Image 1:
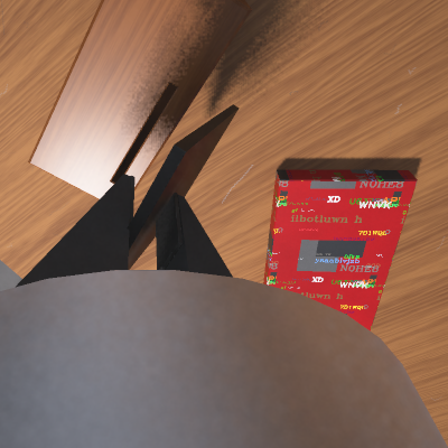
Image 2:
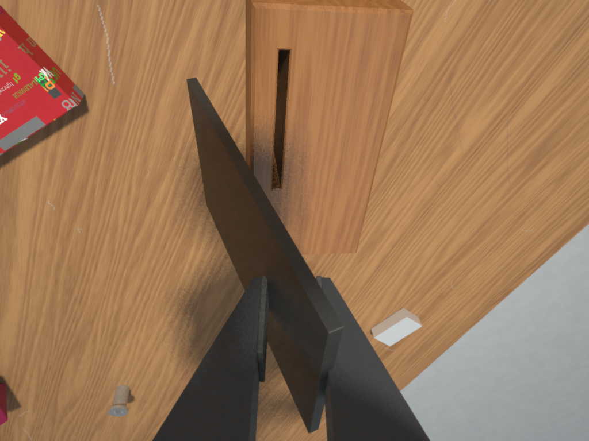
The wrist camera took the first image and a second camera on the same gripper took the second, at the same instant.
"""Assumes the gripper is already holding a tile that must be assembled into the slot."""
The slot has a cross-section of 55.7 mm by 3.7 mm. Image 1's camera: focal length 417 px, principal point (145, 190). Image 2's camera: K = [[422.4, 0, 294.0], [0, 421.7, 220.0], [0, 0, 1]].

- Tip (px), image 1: (203, 160)
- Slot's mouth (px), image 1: (141, 137)
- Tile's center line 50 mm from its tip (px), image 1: (174, 191)
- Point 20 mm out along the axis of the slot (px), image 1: (136, 157)
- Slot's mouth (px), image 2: (280, 128)
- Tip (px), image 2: (201, 149)
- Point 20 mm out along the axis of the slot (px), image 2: (286, 156)
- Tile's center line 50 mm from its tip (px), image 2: (250, 247)
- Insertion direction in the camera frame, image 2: [-0.13, -0.64, 0.75]
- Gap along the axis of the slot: 3.6 mm
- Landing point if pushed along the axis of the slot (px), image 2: (202, 144)
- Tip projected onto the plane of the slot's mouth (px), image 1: (203, 156)
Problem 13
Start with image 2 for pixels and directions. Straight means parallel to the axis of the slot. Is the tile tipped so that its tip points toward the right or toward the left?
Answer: Its tip points toward the left.
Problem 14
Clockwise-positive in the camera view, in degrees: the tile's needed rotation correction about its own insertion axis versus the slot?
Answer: 4°
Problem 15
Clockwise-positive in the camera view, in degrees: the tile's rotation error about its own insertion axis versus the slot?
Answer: -4°
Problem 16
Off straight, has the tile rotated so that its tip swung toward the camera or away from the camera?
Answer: Toward the camera
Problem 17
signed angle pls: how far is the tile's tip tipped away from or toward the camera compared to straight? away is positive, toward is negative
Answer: -7°
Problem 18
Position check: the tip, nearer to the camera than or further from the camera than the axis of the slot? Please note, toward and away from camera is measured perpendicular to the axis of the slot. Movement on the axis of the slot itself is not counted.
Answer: Further
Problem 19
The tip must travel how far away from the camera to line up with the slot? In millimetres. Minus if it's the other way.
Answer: -4.8
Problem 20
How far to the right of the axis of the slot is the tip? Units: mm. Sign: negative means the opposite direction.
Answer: -28.8
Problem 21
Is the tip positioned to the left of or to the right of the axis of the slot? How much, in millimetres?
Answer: Left, 28.8 mm
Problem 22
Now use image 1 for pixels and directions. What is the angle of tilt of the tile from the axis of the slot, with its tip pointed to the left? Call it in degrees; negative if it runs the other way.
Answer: -14
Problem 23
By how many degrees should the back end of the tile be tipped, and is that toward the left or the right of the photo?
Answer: 14°, toward the right.
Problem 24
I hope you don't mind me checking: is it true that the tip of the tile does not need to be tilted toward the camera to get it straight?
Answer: No
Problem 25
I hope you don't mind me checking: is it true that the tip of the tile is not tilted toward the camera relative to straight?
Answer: Yes
